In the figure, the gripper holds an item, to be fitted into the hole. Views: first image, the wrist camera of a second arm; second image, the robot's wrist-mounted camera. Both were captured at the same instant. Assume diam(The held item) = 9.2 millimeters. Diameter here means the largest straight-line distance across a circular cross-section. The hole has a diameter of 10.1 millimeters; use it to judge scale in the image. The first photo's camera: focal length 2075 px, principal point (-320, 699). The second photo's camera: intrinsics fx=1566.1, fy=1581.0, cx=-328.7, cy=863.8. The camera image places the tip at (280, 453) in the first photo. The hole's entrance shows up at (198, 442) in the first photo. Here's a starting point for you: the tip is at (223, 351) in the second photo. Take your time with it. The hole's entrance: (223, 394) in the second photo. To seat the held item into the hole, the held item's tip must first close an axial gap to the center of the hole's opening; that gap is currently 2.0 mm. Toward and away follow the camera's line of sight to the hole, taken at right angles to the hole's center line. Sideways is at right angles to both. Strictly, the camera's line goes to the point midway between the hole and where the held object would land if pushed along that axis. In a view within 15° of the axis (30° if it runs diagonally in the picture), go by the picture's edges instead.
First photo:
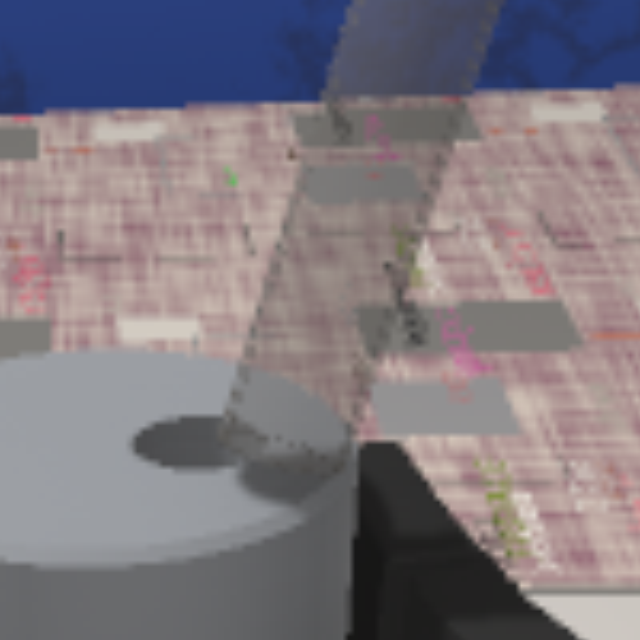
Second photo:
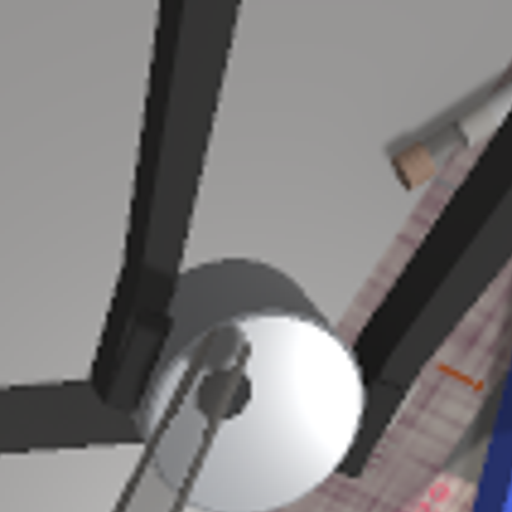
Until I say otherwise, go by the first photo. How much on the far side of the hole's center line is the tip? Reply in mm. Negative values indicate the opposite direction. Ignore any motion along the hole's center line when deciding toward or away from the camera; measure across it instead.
-6.4
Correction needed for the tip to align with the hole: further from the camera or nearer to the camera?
further
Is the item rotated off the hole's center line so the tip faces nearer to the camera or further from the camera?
nearer
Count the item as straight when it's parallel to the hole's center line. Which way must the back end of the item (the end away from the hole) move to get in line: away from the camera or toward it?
Toward it
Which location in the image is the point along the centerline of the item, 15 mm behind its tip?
(346, 249)
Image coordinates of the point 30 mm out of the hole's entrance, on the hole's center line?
(208, 42)
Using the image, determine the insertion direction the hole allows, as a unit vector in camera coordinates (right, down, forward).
[0.10, 0.86, 0.50]
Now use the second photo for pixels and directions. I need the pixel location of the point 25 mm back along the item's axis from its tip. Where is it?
(201, 398)
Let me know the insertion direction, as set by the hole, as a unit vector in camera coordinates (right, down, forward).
[0.10, -0.57, 0.82]
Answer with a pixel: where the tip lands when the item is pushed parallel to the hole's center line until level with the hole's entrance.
(221, 348)
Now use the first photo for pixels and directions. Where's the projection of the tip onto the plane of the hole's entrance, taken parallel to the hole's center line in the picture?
(279, 478)
